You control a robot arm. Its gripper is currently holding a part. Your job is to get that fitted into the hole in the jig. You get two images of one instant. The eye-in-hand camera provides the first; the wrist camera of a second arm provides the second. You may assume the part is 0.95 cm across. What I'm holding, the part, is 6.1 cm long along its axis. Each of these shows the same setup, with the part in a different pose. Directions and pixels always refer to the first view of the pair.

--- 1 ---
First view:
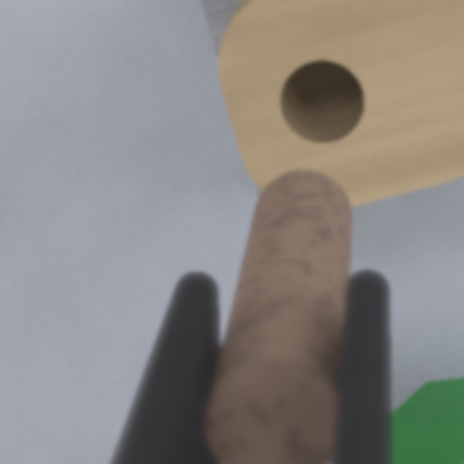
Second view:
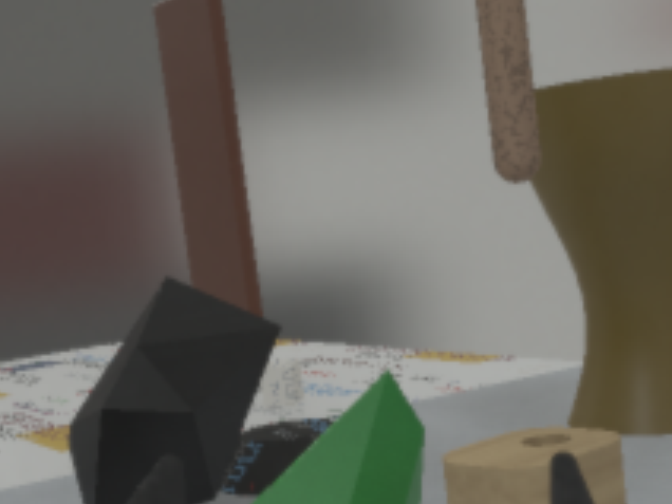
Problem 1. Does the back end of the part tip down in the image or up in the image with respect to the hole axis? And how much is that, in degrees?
0°
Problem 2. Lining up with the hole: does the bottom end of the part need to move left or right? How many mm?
0.0 mm
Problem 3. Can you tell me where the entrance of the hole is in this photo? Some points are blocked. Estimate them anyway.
(322, 101)
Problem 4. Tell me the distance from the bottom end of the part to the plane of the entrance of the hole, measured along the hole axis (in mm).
52.7 mm

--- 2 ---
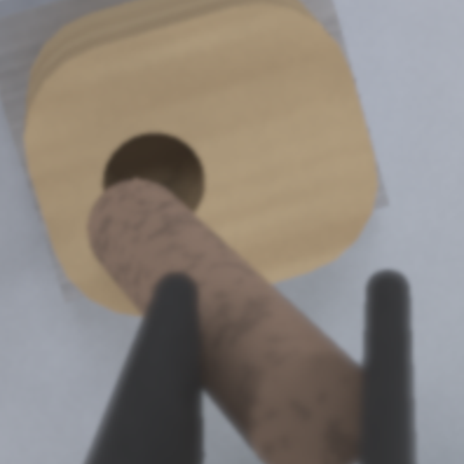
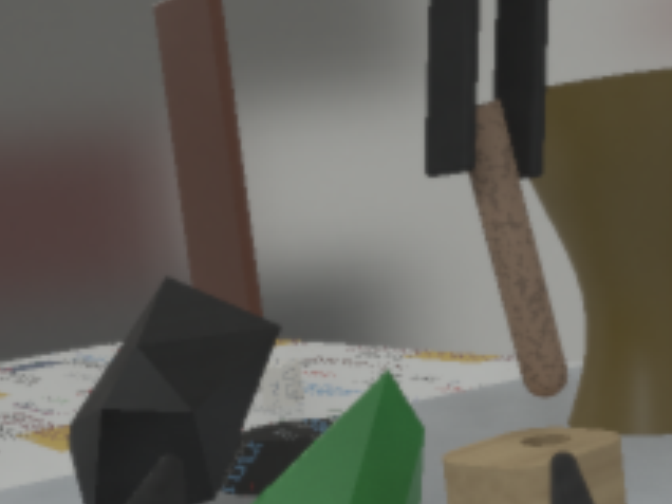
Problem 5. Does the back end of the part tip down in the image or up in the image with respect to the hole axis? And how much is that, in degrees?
0°
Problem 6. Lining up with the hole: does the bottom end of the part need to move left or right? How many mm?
Right, 3.1 mm
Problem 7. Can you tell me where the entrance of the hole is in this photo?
(154, 182)
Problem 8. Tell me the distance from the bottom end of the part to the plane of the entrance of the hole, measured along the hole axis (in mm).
8.6 mm

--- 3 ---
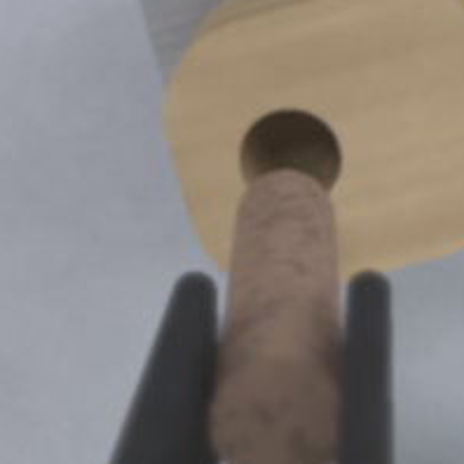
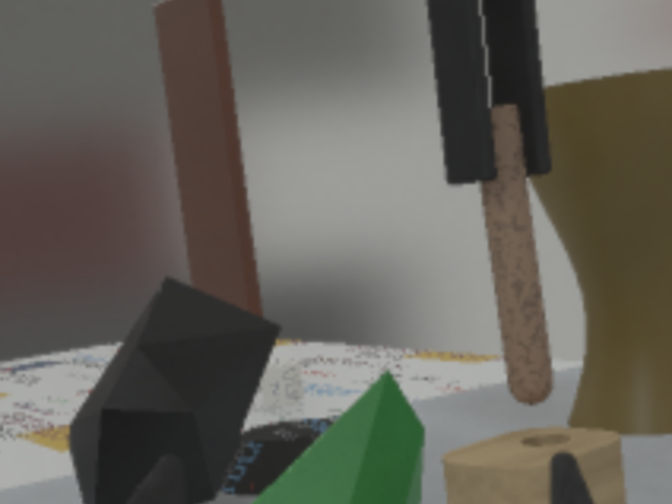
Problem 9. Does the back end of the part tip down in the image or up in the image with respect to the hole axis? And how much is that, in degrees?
0°
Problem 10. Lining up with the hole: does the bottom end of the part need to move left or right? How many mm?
Right, 0.1 mm
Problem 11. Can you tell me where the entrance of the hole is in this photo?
(290, 159)
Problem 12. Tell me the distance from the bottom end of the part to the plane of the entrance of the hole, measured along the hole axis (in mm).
7.3 mm

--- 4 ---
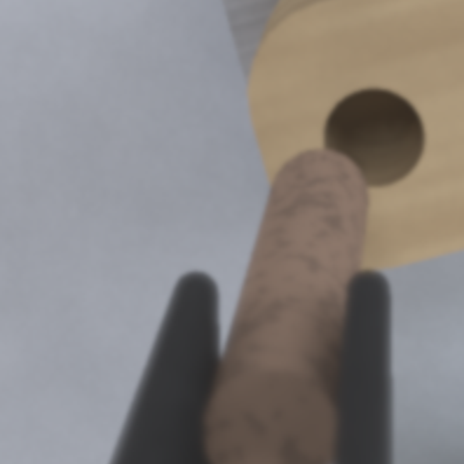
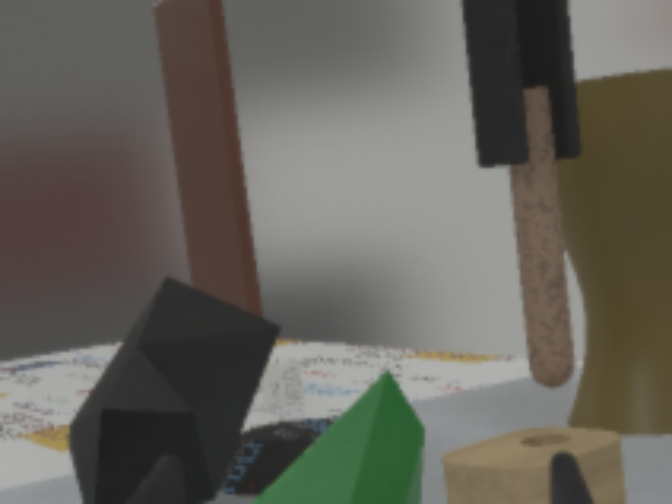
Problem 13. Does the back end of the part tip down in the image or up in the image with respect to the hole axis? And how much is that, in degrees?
Down, 2°
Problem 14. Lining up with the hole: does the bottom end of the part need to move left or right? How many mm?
Right, 4.9 mm
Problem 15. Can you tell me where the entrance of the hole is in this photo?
(374, 138)
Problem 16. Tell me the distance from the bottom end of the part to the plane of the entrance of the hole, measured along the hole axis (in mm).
10.1 mm

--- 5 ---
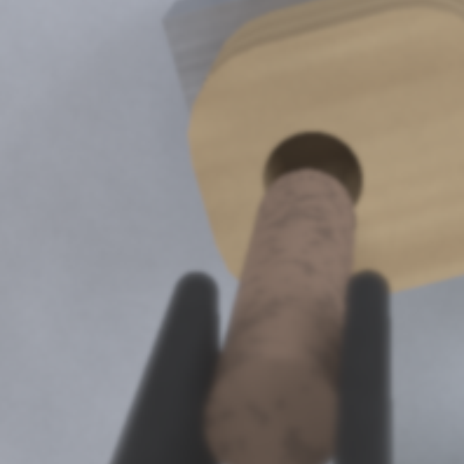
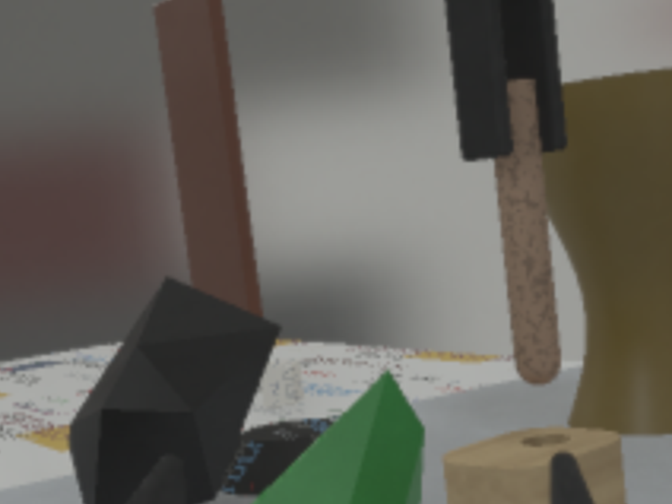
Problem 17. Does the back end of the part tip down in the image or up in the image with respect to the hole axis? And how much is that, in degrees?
0°
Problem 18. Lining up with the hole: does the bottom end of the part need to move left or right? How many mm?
0.0 mm
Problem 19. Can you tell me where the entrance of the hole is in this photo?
(312, 180)
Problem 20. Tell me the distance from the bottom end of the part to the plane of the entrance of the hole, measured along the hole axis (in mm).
11.6 mm
